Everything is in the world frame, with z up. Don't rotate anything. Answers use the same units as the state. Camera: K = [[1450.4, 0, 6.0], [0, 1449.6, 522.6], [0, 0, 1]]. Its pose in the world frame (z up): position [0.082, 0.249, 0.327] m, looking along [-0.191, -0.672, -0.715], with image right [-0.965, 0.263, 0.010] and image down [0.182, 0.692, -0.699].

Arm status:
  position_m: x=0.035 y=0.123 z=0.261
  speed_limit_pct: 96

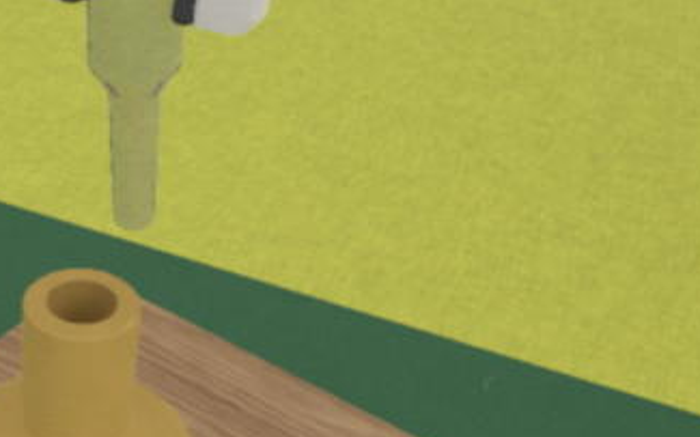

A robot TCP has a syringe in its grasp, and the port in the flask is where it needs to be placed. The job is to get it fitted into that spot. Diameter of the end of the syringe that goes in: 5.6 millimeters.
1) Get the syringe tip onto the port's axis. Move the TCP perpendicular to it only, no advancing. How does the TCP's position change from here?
x=0.003 y=-0.009 z=0.000
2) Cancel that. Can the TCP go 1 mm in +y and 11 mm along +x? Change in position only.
x=0.011 y=0.001 z=0.000
